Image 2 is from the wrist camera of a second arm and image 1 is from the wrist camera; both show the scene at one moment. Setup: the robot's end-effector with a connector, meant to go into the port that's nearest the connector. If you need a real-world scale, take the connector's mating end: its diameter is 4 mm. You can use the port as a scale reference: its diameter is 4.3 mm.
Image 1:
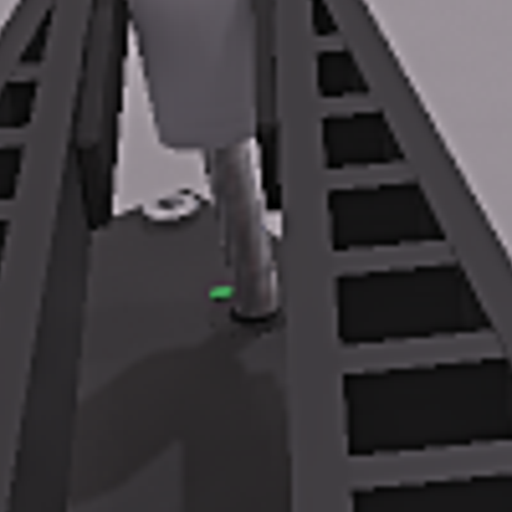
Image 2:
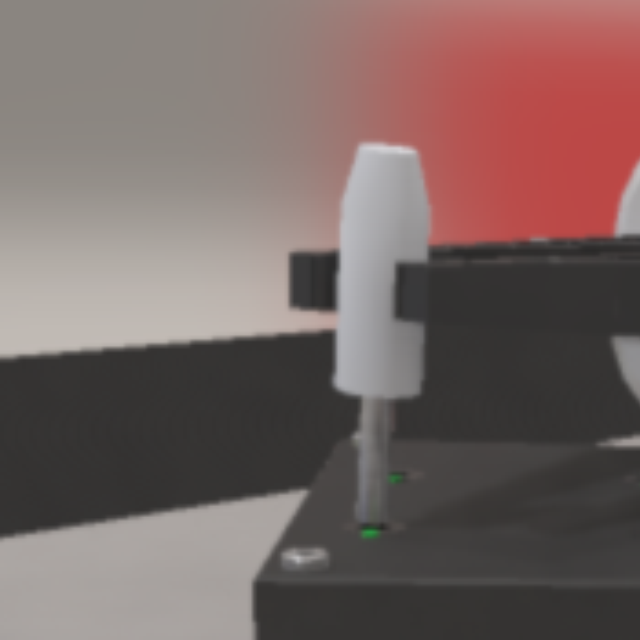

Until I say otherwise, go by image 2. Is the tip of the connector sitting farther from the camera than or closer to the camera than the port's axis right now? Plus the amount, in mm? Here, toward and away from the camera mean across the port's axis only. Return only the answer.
farther, 0.7 mm
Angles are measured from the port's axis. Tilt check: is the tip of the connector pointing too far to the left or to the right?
left
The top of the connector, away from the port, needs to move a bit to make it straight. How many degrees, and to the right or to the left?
3° to the left
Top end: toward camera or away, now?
toward
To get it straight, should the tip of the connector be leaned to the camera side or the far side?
Lean it 4° to the camera side.
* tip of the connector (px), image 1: (260, 312)
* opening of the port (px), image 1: (253, 313)
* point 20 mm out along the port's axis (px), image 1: (229, 104)
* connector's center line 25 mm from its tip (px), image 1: (203, 49)
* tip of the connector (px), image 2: (372, 524)
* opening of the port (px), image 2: (374, 527)
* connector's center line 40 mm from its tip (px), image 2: (385, 212)
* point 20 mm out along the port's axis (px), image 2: (371, 373)
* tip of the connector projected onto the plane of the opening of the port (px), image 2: (372, 526)
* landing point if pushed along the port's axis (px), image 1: (260, 314)
